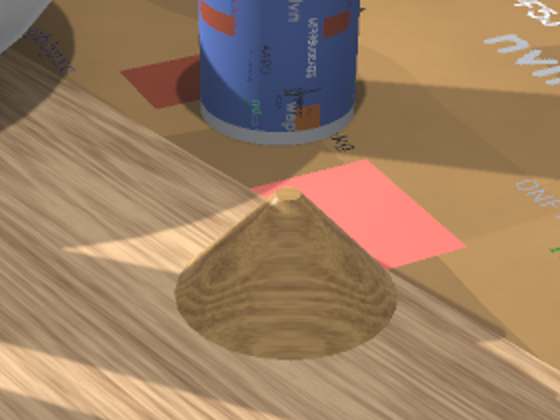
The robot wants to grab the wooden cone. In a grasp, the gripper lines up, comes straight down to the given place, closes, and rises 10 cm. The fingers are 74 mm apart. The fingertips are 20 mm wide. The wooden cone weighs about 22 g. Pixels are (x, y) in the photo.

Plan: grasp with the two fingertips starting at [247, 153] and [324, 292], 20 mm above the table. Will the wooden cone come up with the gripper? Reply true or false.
false
